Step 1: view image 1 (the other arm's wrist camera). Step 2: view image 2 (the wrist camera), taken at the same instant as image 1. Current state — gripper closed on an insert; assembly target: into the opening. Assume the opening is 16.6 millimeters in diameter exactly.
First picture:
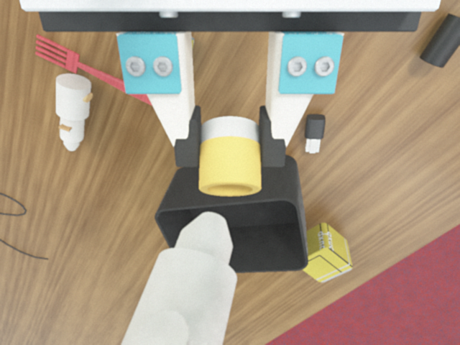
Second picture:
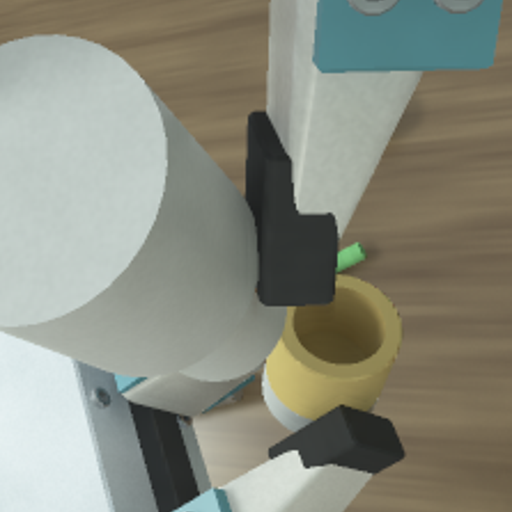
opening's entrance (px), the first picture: [230, 189]
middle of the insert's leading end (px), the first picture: [213, 220]
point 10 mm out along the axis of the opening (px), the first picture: [230, 217]
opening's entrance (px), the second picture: [339, 324]
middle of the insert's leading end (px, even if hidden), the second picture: [244, 330]
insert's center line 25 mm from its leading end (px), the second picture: [197, 297]
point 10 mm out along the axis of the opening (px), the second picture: [349, 293]
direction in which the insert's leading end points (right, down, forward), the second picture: [0.36, 0.19, 0.91]
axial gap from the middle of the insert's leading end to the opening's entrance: 14 mm
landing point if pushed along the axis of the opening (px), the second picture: [238, 372]
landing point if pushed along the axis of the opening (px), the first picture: [213, 174]
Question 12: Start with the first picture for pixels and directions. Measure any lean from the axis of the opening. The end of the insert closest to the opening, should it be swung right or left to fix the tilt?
It should be swung left.
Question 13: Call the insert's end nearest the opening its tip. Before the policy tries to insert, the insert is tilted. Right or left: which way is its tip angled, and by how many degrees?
Right, 14 degrees
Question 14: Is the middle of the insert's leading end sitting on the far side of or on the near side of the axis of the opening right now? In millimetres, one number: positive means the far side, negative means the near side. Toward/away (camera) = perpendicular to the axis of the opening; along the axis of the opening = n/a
-20
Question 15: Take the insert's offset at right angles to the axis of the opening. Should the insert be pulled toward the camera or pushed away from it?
pushed
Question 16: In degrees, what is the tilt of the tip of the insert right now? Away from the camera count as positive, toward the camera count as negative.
+26°
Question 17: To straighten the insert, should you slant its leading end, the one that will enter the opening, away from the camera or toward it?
toward
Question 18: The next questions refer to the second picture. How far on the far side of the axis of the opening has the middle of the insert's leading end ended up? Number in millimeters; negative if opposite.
-15
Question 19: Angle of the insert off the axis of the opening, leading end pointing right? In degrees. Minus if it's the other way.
15
